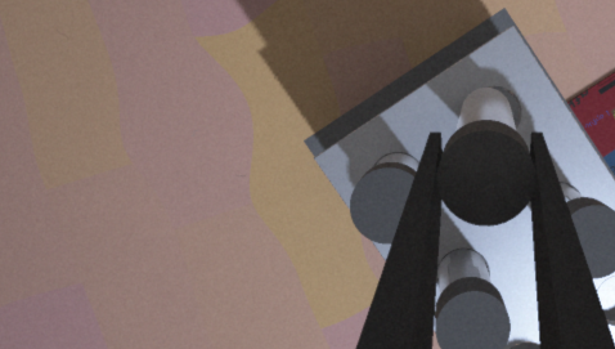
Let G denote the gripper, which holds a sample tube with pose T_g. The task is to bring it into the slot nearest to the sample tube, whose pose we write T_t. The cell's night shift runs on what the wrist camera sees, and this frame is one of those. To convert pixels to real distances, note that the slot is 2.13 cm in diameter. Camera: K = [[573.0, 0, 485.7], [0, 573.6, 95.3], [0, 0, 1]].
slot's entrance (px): [495, 112]
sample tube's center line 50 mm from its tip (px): [486, 137]
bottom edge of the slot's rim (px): [495, 138]
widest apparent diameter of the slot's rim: 51 px
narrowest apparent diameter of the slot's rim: 50 px
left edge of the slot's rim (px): [469, 113]
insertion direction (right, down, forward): [-0.10, -0.01, 0.99]
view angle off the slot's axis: 7 deg
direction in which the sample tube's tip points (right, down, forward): [0.00, -0.14, 0.99]
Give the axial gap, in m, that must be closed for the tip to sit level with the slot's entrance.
Can't tell exactly when looking along the axis: about 0.000 to 0.021 m. A look from the side would settle it.
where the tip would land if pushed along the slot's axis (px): [485, 111]
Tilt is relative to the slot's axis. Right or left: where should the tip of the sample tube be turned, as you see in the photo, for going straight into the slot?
left
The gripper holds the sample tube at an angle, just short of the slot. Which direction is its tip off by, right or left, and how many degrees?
Right, 6 degrees
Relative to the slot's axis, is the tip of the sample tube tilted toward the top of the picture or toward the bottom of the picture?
up
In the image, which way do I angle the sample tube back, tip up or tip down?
Tip down
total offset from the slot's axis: 0.004 m
